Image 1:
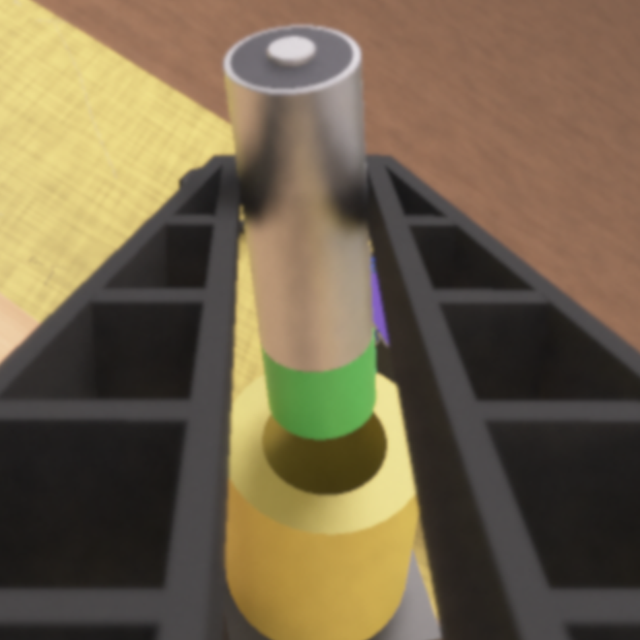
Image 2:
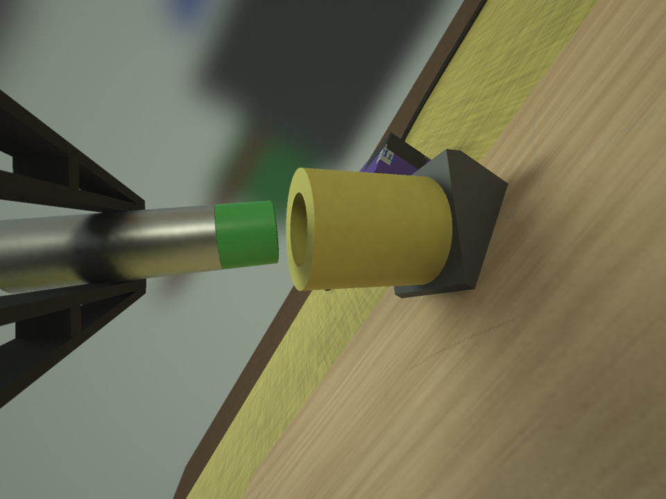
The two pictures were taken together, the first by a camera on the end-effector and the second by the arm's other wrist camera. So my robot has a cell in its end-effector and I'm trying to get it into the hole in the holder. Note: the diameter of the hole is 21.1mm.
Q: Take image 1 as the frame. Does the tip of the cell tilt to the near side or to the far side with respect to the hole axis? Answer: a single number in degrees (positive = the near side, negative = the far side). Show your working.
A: Tip at (322, 397)
50 mm back along its center line: (300, 150)
If it were straight, that would be at (336, 169)
The difference has a component of 19.7 px to the far side
At about 4.61 px/mm, that's 19.7 / 4.61 = 4.3 mm
Its back end leans asin(4.3 / 50) = 5° that way, so its tip points to the near side
Final answer: 5
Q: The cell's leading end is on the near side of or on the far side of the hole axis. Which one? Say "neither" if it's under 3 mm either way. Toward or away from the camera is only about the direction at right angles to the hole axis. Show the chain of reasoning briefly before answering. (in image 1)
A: Image 1: tip at (322, 397), hole at (324, 440)
Image 2: tip at (275, 232), hole at (298, 229)
Let g be the gap along the axis, d the offset away from image 1's camera, and s the offset to the right in image 1
s ≈ -0.9 mm
In image 1 it looks 6.8 mm out along the axis: 0.58 g + 0.81 d = 6.8
In image 2 it looks 6.6 mm out along the axis: 0.97 g + 0.23 d - 0.01 s = 6.6
Solving: g = 5.8 mm, d = 4.3 mm
Final answer: far side
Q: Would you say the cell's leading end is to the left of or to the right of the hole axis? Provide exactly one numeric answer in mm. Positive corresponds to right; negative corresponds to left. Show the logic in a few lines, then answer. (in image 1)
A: Tip at (322, 397), hole at (324, 440)
Gap along the axis ≈ 5.8 mm
Pushed straight in, it lands at (320, 418)
Its miss has a component of 5.4 px left
Scale that way ≈ 5.92 px/mm
Offset = 5.4 / 5.92 = 0.9 mm
Final answer: -0.9
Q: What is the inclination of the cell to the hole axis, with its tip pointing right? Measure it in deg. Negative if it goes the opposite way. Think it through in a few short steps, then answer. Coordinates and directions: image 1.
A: Tip at (322, 397)
50 mm back along its center line: (300, 150)
If it were straight, that would be at (336, 169)
The difference has a component of 38.5 px left
At about 7.22 px/mm, that's 38.5 / 7.22 = 5.3 mm
Its back end leans asin(5.3 / 50) = 6° that way, so its tip points right
Final answer: 6
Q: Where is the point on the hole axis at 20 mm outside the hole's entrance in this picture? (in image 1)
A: (330, 363)
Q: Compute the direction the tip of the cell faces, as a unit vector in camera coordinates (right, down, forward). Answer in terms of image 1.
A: [0.09, 0.82, 0.57]
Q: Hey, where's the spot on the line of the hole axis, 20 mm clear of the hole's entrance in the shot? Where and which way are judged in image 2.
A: (224, 229)
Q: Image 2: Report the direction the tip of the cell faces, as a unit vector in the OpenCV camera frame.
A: [0.97, -0.11, 0.23]
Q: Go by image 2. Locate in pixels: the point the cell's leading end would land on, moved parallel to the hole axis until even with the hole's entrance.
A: (294, 232)
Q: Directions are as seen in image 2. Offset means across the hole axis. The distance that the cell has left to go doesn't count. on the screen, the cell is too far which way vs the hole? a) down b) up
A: a
